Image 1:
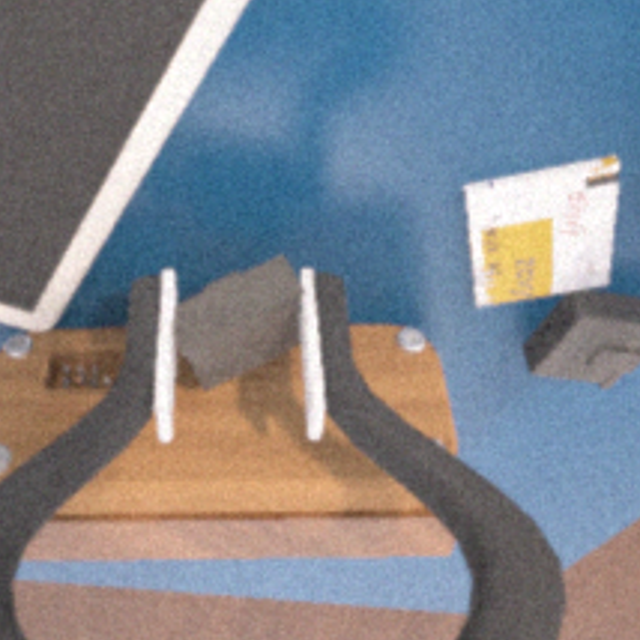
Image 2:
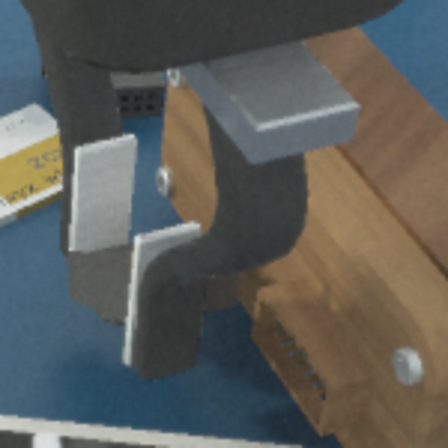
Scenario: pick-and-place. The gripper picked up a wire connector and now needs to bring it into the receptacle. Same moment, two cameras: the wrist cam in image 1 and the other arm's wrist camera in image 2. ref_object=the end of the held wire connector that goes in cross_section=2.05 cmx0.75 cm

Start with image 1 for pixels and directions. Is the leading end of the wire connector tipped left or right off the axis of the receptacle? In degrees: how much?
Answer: Right, 9°
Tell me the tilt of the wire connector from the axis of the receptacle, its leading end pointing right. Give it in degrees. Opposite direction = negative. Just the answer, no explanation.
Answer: +9
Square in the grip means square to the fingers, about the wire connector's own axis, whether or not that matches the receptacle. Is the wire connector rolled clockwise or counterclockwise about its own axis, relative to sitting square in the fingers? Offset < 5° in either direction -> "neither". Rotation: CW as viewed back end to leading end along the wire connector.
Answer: Counterclockwise
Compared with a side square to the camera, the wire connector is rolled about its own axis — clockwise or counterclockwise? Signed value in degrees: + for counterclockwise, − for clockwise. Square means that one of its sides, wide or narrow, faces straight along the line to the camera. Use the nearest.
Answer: +11
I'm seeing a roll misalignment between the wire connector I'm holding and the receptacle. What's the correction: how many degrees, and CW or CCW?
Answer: 24° CW
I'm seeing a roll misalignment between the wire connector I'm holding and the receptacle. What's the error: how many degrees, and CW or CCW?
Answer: 24° CCW
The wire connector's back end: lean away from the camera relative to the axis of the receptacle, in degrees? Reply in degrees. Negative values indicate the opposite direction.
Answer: -8
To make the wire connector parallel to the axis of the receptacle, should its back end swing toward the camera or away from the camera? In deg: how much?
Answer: Away, 8°
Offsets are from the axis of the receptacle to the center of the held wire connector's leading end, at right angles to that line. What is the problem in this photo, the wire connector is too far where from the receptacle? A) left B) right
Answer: B
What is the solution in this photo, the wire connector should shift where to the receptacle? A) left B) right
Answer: A
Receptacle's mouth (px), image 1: (105, 369)
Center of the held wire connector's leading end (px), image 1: (247, 350)
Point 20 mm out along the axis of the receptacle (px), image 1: (89, 300)
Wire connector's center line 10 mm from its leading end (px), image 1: (240, 325)
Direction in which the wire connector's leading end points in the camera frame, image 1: [0.14, 0.53, 0.84]
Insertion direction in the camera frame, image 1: [0.01, 0.67, 0.75]
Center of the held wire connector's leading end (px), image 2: (199, 269)
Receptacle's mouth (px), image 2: (289, 361)
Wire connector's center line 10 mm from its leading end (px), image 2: (148, 281)
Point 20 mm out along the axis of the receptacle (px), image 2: (170, 392)
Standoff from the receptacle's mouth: 3 mm
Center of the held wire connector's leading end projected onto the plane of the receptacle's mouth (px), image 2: (215, 266)
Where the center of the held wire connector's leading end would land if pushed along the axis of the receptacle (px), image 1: (247, 359)
